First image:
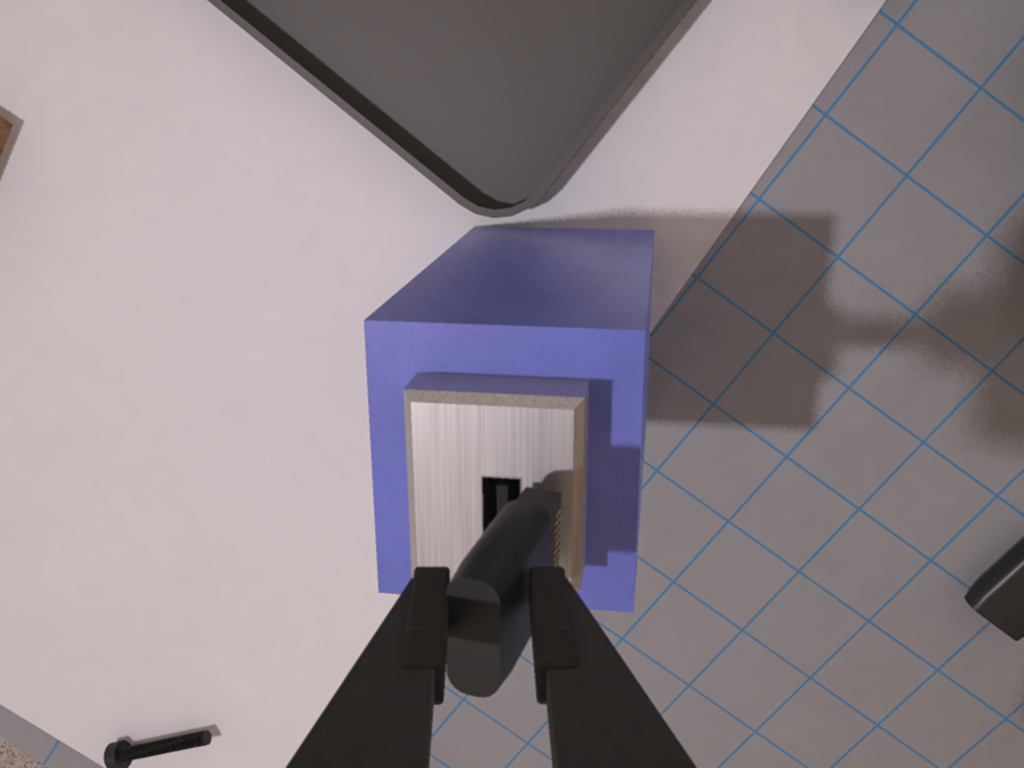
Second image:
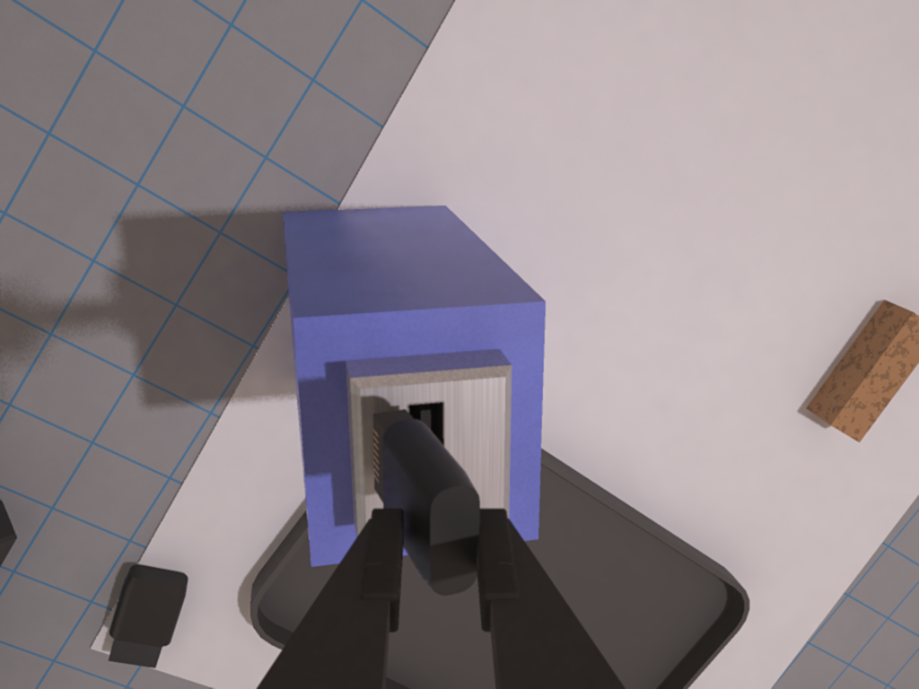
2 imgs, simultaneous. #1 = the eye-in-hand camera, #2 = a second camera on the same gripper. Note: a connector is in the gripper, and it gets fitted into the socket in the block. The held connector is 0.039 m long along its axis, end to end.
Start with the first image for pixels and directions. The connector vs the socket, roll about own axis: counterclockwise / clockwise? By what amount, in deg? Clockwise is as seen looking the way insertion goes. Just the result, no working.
Clockwise, 1 deg
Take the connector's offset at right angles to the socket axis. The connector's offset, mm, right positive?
8.3 mm
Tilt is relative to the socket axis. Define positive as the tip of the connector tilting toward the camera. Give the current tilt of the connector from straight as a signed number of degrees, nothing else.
3
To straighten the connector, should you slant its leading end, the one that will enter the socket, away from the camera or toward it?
away
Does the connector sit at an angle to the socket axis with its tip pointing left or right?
Right
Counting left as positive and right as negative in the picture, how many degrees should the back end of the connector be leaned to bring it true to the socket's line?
-9°
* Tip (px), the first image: (542, 530)
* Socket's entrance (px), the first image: (501, 520)
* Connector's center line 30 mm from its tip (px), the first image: (491, 609)
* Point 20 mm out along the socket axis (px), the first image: (483, 569)
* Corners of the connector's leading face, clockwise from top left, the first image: (526, 486), (561, 491), (558, 574), (524, 567)
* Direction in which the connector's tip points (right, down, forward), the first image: [0.31, -0.31, 0.90]
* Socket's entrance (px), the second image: (426, 441)
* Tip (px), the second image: (389, 449)
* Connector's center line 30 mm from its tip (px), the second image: (437, 516)
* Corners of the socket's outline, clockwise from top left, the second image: (408, 404), (443, 401), (444, 477), (410, 480)
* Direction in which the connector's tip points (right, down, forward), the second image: [-0.37, -0.31, 0.88]
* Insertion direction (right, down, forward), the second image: [-0.21, -0.33, 0.92]
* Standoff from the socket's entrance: 2.6 mm
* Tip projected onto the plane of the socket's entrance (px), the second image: (387, 443)
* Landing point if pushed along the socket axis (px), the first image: (544, 524)
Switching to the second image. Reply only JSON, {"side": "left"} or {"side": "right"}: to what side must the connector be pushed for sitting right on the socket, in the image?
{"side": "right"}
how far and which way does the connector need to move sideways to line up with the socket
8.1 mm right
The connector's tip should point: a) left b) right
b
